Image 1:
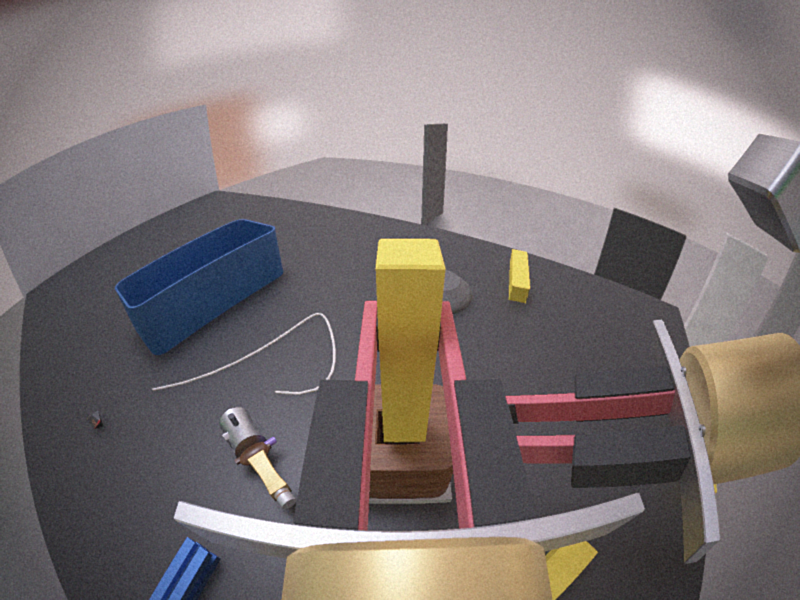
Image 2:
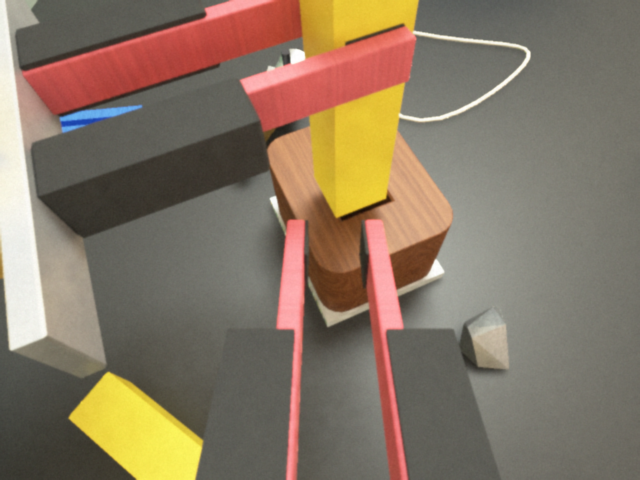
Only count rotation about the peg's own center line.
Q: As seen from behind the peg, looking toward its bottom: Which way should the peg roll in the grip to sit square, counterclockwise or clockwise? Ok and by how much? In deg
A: 0 degrees
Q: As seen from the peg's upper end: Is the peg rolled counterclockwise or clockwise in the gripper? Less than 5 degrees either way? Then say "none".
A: none
